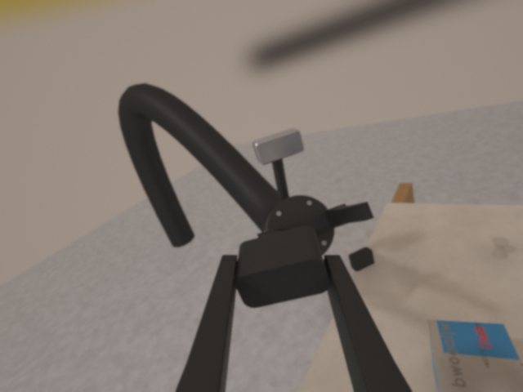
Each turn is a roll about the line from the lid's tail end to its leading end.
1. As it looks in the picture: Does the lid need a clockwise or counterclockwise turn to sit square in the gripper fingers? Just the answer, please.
clockwise
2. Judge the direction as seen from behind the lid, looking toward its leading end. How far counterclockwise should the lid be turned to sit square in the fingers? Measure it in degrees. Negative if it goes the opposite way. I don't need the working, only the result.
-18
